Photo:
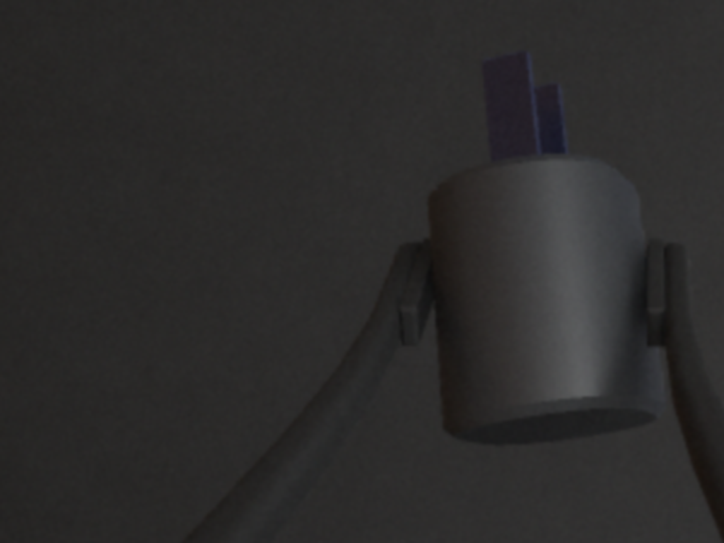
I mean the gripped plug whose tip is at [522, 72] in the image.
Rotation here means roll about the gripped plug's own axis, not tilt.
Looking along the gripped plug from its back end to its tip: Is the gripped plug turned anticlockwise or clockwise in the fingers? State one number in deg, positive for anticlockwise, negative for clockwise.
14

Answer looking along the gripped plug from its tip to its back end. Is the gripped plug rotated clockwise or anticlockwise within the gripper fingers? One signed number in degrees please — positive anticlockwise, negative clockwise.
-14

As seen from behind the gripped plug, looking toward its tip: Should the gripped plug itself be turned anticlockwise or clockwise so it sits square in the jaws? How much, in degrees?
14 degrees clockwise

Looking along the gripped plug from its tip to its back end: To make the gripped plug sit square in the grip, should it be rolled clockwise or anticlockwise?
anticlockwise
